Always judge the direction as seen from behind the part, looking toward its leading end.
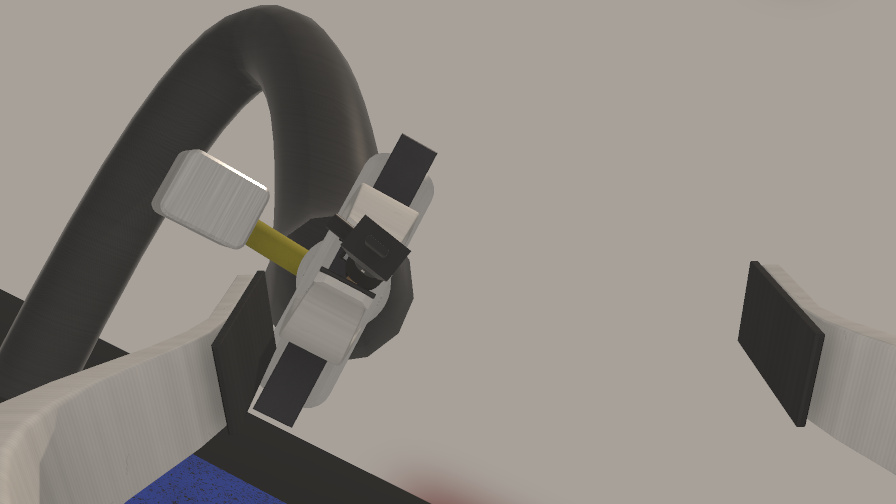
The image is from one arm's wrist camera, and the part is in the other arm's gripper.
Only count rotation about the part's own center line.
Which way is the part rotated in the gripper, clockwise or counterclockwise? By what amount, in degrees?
counterclockwise, 10.9°

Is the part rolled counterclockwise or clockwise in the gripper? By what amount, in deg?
counterclockwise, 10.9°
